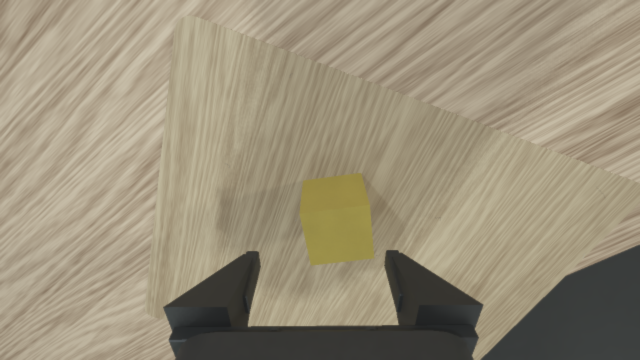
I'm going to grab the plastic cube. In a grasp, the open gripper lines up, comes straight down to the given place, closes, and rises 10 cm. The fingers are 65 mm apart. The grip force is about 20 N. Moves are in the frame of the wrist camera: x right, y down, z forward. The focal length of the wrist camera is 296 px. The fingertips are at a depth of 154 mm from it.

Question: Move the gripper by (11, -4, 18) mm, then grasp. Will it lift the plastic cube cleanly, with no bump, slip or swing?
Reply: No
